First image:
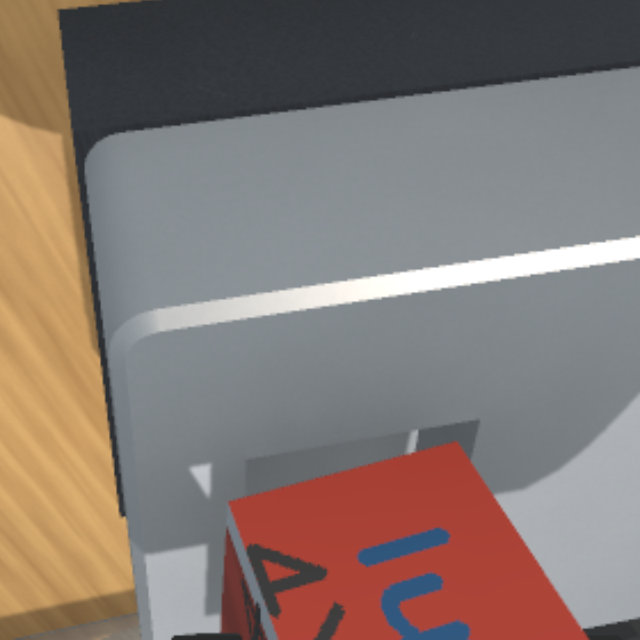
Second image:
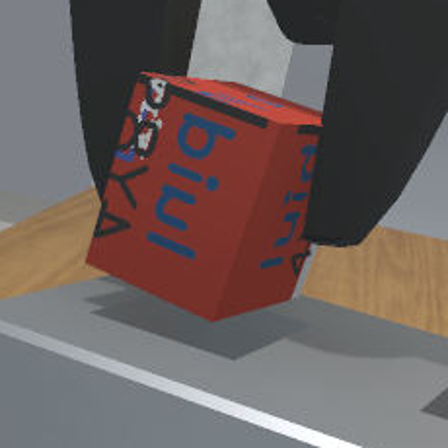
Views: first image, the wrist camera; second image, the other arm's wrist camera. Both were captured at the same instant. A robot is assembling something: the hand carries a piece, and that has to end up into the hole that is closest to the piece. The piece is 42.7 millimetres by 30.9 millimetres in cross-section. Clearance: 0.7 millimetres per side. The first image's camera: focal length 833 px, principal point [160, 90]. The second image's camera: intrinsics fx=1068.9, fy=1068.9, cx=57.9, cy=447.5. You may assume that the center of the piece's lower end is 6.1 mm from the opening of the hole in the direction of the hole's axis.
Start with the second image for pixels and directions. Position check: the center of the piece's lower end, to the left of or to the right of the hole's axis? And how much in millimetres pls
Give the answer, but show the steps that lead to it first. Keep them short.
Leading end at [196, 281], hole at [206, 319]
Gap along the axis ≈ 6.1 mm
Pushed straight in, it lands at [190, 308]
Its miss has a component of 18.1 px to the left
Scale that way ≈ 4.7 px/mm
Offset = 18.1 / 4.7 = 3.9 mm
Answer: left, 3.9 mm
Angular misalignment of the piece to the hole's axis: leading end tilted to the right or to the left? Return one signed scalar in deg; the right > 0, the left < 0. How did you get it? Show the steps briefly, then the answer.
Leading end at [196, 281]
30 mm back along its center line: [242, 143]
If it were straight, that would be at [227, 138]
The difference has a component of 15.5 px to the right
At about 4.95 px/mm, that's 15.5 / 4.95 = 3.1 mm
Its tail end leans asin(3.1 / 30) = 6° that way, so its leading end points to the left
Answer: -6
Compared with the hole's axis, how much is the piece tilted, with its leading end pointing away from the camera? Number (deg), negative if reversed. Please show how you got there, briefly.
If it were straight, the piece would be seen about 78° from end-on
It's seen about 75° from end-on
Its tail end leans 78 - 75 = 3° nearer to the camera, so its leading end points further from the camera
Answer: 3
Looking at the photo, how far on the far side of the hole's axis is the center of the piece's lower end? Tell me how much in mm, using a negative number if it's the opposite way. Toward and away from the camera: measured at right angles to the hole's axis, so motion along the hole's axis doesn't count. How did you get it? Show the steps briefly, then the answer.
The second image: leading end at [196, 281], hole at [206, 319]
The first image: leading end at [329, 567], hole at [352, 534]
Let g be the gap along the axis, d the offset away from the second image's camera, and s the offset to the right in the second image
s ≈ -3.9 mm
In the second image it looks 7.4 mm out along the axis: 0.97 g + 0.25 d = 7.4
In the first image it looks 2.8 mm out along the axis: 0.89 g - 0.46 d - 0.06 s = 2.8
Solving: g = 6.0 mm, d = 6.1 mm
Answer: 6.1
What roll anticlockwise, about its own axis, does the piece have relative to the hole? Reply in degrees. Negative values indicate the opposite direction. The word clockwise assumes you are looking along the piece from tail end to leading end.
-3
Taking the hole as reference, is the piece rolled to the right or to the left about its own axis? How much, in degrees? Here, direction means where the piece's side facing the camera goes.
left, 3°
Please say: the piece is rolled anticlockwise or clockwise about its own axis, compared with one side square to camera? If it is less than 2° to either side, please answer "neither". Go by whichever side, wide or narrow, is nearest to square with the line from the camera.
clockwise
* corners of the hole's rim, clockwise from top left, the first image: [245, 459], [480, 419], [438, 594], [244, 632]
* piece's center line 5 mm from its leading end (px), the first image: [345, 604]
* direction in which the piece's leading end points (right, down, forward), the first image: [-0.26, -0.49, 0.83]
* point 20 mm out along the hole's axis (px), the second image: [227, 225]
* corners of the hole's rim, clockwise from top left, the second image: [88, 312], [184, 285], [313, 325], [233, 360]
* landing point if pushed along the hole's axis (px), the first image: [315, 524]
